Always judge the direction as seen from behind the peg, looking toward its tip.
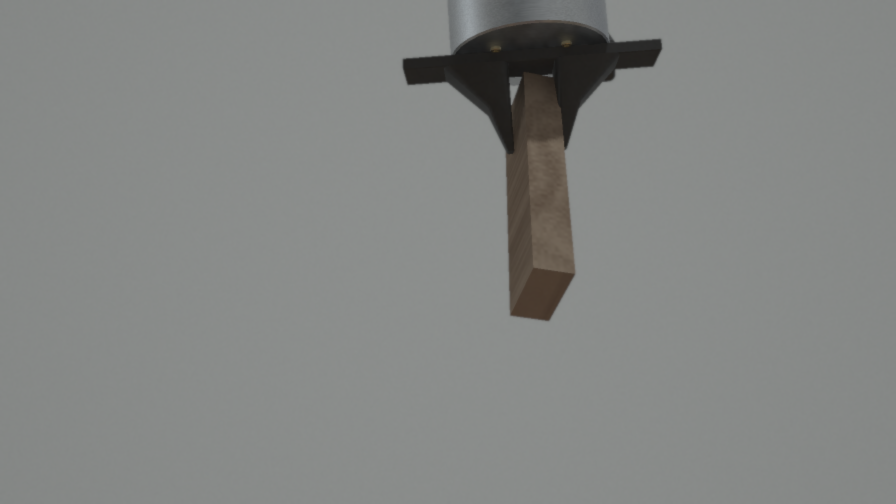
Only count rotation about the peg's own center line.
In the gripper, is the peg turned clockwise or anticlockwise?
anticlockwise
